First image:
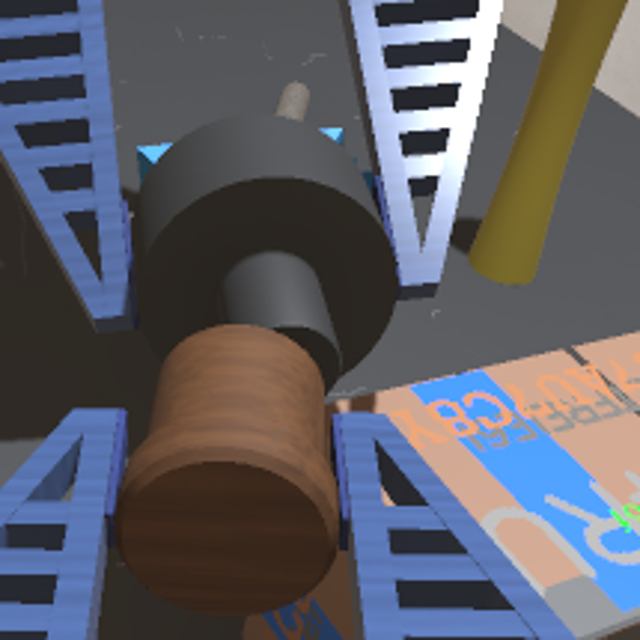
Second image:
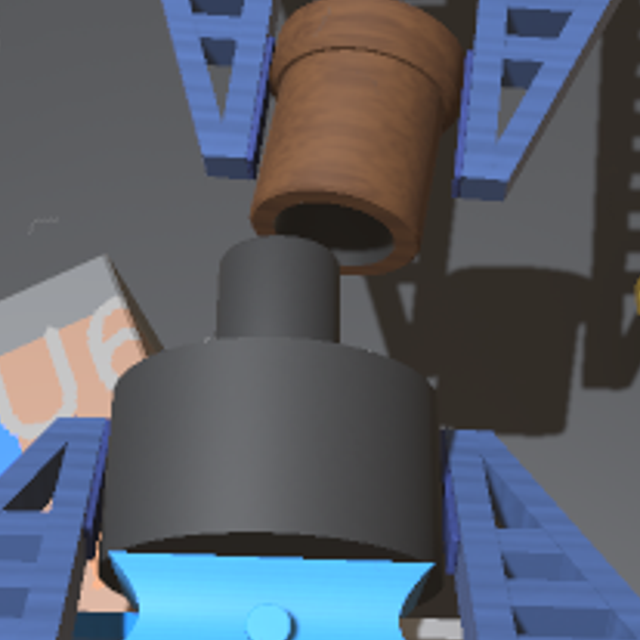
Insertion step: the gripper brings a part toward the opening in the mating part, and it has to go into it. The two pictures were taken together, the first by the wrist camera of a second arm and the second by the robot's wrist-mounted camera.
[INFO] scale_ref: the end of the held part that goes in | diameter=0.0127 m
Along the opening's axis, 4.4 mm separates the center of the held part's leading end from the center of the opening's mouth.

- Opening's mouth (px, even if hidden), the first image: (240, 392)
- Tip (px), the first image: (286, 370)
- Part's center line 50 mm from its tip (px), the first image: (239, 172)
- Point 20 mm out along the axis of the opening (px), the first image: (250, 297)
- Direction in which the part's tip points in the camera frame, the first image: [0.11, 0.55, -0.83]
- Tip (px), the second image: (280, 264)
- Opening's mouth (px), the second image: (333, 235)
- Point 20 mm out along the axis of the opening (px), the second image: (297, 408)
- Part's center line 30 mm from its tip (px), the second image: (271, 542)
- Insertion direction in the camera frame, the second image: [0.21, -0.89, 0.40]
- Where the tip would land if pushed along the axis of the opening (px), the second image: (288, 227)
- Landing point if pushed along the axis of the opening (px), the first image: (285, 393)
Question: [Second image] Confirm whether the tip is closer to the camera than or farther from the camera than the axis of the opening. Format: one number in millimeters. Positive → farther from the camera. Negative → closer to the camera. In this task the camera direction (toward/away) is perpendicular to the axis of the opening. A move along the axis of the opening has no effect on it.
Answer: +0.5
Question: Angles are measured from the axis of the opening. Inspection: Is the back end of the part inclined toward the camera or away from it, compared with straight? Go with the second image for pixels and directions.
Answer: The back end is inclined 2° toward the camera.
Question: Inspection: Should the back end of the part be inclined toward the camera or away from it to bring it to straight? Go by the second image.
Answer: The back end should be inclined 2° away from the camera.
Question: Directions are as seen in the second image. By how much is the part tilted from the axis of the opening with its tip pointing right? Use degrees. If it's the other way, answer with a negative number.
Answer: -10
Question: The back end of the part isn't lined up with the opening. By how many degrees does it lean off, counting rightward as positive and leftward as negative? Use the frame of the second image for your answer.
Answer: +10°
